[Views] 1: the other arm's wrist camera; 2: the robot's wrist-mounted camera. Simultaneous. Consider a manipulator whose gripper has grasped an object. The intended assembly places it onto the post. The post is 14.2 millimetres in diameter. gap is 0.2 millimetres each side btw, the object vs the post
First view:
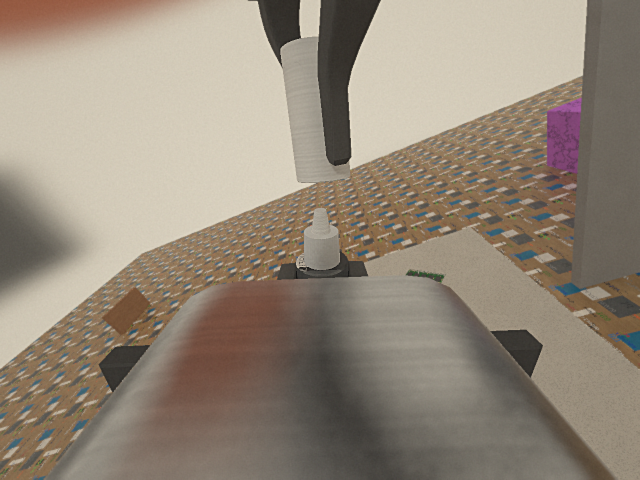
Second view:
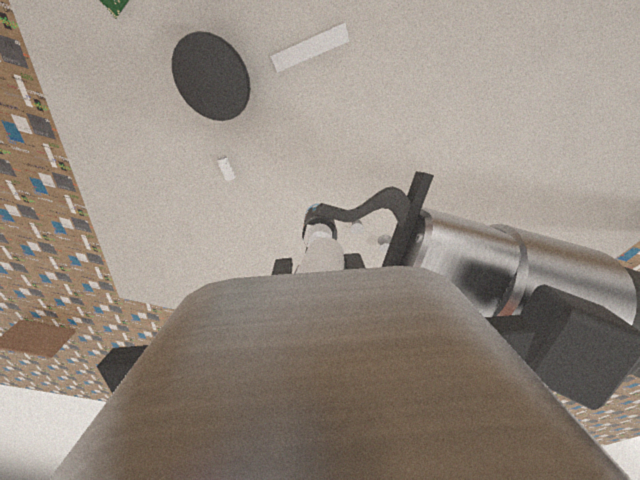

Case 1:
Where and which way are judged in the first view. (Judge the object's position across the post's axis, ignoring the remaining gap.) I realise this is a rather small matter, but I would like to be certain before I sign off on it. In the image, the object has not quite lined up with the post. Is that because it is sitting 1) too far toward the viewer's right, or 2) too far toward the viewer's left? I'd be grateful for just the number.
1
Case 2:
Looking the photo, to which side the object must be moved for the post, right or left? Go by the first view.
Left
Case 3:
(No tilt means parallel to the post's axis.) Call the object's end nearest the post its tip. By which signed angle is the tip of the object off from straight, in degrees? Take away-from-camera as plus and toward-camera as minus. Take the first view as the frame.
-8°
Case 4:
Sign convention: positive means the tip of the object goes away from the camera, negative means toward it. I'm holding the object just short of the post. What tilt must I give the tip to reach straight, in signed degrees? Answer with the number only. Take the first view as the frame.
8
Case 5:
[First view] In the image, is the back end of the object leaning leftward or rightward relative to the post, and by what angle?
Leftward, 4°
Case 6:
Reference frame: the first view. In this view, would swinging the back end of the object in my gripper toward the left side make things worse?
Yes
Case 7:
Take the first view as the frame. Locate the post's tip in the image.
(320, 210)
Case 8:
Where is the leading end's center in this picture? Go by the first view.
(323, 178)
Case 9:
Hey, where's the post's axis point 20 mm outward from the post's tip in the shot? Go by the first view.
(318, 151)
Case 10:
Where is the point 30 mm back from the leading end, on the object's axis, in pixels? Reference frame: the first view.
(313, 72)
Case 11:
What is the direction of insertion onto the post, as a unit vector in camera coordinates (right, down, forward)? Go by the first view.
[0.02, 0.88, 0.48]
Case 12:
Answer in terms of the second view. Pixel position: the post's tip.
(320, 248)
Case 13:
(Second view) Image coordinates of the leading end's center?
(325, 255)
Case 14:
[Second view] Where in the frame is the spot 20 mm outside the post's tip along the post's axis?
(321, 264)
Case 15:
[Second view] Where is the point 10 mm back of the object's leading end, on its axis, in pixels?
(323, 264)
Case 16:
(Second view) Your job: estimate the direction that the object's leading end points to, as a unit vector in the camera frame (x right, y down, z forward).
[0.11, -0.34, 0.93]
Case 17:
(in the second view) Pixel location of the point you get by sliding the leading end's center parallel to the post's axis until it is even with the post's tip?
(325, 246)
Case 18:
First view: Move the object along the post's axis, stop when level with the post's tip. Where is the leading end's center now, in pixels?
(324, 211)
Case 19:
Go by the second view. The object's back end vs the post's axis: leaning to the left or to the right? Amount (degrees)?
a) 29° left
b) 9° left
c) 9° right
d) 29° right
b
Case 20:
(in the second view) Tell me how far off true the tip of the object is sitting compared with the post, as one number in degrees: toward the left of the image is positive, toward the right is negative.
-9°
